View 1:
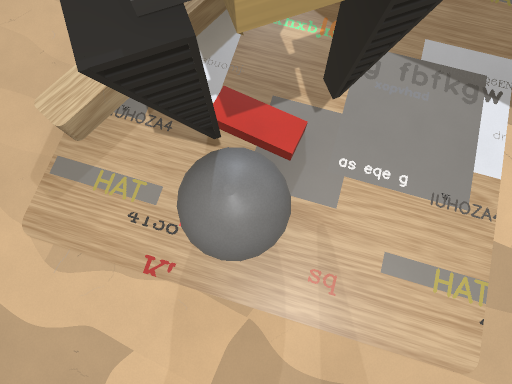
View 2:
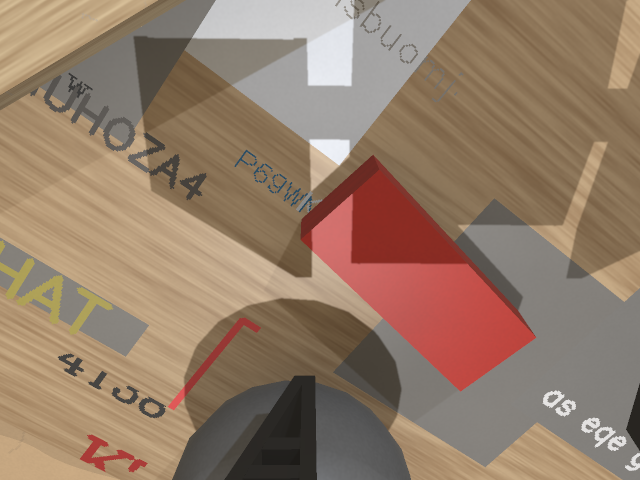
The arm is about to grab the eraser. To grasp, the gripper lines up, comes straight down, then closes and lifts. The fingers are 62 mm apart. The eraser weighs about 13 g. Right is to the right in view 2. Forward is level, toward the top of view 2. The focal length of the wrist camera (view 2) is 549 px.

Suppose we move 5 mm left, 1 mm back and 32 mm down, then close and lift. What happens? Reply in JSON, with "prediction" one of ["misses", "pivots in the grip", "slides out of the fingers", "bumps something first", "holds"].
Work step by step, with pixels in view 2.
Open fingertips: [295, 318] and [544, 318]
Their height above the table: 7 mm
Way in: clear.
The fingers overlap it by 5 mm from their tips.
Width at the pads: 38 mm
Once gripped, the pads press on it head-on.
Weight: about 13 g
Center of mass: [418, 278], 14 mm horizontally from the middle of where it's gripped
The pads can hold that.
Answer: {"prediction": "holds"}
